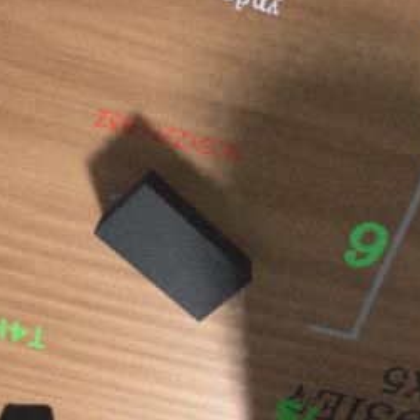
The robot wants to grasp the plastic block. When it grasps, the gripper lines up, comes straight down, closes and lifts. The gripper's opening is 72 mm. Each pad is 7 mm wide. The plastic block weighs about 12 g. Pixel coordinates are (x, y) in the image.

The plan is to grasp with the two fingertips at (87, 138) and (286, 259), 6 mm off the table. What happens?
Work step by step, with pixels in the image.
Way in: clear.
The fingers overlap it by 6 mm from their tips.
They meet a corner or a slope.
That's too steep for friction to hold.
Answer: It slips out as the fingers close.
